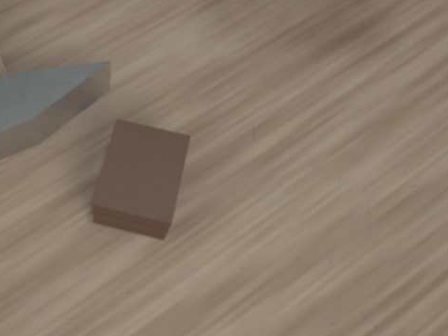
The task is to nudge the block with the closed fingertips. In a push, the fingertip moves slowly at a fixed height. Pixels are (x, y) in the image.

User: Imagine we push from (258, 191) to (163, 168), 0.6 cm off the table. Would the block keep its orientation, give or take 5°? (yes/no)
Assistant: no
